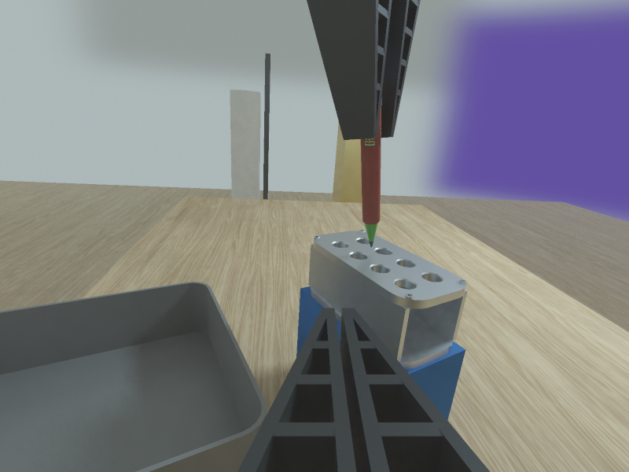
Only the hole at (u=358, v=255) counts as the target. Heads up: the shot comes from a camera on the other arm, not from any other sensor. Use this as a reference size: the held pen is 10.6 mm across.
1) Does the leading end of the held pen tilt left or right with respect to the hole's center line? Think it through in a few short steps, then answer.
Leading end at (371, 246)
50 mm back along its center line: (370, 175)
If it were straight, that would be at (381, 168)
The difference has a component of 9.6 px left
At about 1.76 px/mm, that's 9.6 / 1.76 = 5.5 mm
Its back end leans asin(5.5 / 50) = 6° that way, so its leading end points right
Final answer: Right
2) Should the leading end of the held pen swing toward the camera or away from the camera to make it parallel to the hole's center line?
Toward
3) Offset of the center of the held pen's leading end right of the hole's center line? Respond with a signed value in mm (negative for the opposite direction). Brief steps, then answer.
Leading end at (371, 246), hole at (358, 255)
Gap along the axis ≈ 4.2 mm
Pushed straight in, it lands at (370, 252)
Its miss has a component of 11.3 px right
Scale that way ≈ 1.58 px/mm
Offset = 11.3 / 1.58 = 7.2 mm
Final answer: 7.2
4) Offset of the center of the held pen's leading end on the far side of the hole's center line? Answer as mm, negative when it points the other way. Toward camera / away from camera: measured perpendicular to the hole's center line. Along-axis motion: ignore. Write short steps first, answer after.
Leading end at (371, 246), hole at (358, 255)
Gap along the axis ≈ 4.2 mm
Pushed straight in, it lands at (370, 252)
Its miss has a component of 4.3 px away from the camera
Scale that way ≈ 0.58 px/mm
Offset = 4.3 / 0.58 = 7.4 mm
Final answer: 7.4
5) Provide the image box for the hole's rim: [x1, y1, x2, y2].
[350, 252, 367, 259]
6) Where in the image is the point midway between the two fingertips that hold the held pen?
(369, 138)
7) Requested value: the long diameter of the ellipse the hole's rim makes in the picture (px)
18
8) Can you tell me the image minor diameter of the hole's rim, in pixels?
7
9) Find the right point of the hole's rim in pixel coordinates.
(367, 256)
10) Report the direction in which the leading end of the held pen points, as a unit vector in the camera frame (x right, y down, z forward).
[0.10, 0.81, 0.57]
